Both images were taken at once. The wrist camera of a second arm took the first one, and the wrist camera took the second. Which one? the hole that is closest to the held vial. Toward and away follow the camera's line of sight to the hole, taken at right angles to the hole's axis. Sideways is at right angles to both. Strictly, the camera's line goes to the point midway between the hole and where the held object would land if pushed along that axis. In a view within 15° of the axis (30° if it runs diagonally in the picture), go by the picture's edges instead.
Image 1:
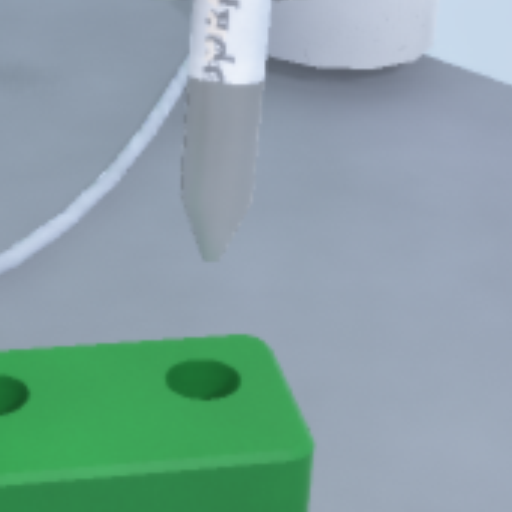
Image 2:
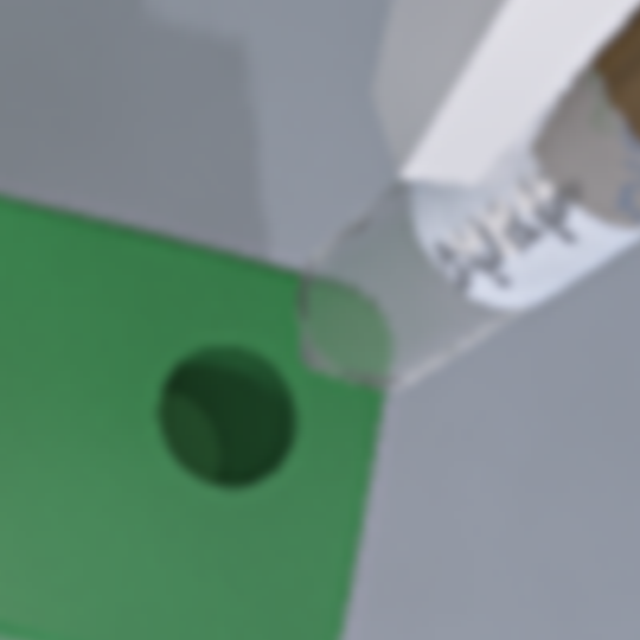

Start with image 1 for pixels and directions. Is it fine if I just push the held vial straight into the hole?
Not yet. Swing the held vial's rear end 9 deg toward the viewer, pivoting on its tip. Move the held vial 2.3 mm toward the viewer. Then guide it straight in.

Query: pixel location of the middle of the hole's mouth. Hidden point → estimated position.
(202, 379)

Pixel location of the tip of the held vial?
(211, 259)

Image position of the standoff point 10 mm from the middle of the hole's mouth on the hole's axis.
(205, 318)

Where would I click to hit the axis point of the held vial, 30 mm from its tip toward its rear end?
(228, 43)

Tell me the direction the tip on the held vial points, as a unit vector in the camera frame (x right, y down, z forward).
[-0.07, 0.93, 0.36]

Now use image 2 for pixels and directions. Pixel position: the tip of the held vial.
(316, 352)

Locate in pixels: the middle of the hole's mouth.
(228, 416)

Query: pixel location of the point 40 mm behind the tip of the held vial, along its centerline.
(622, 122)

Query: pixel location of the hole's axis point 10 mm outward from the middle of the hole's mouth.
(265, 397)

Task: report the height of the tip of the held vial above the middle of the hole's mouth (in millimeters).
18.2 mm

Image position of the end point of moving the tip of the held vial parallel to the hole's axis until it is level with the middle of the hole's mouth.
(244, 391)

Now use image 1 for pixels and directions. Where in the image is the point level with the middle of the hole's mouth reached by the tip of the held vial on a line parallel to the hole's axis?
(206, 370)

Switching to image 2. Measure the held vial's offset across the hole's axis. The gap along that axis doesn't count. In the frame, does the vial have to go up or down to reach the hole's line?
It has to go down in the frame.

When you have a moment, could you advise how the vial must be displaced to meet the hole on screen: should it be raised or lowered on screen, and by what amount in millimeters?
Lowered, 1.0 mm
